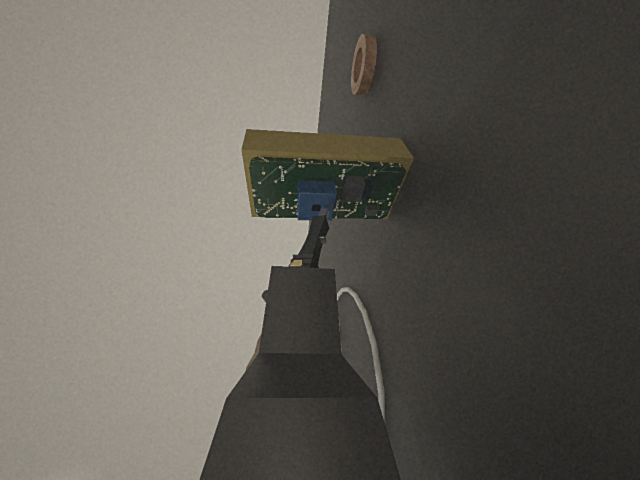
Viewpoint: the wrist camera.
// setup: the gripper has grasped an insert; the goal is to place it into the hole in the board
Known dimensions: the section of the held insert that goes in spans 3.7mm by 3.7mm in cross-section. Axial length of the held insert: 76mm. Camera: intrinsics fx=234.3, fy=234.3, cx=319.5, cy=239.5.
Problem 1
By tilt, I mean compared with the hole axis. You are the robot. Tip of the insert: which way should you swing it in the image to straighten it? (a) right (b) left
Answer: b
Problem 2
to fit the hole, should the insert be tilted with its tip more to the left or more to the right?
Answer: left
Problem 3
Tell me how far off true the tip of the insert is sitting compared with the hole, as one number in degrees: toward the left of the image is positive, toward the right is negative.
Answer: -17°
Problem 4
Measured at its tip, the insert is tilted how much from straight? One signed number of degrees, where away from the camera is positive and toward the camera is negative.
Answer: +8°
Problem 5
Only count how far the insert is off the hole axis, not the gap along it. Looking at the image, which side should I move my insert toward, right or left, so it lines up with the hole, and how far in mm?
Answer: Left, 3.7 mm
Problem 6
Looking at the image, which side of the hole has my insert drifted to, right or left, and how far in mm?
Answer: Right, 3.7 mm
